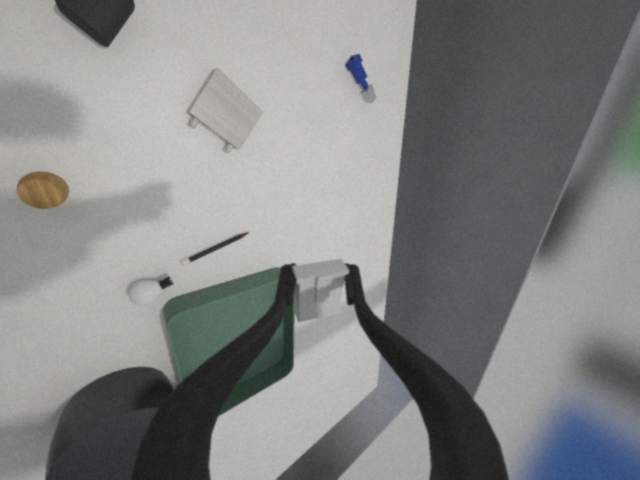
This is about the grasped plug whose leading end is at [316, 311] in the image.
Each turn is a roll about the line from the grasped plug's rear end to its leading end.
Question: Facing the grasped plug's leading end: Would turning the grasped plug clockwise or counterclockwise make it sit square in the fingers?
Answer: counterclockwise

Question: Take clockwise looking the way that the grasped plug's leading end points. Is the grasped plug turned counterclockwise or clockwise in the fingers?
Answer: counterclockwise

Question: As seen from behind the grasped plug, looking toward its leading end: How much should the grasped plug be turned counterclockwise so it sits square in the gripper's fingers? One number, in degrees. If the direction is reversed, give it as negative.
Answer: -18
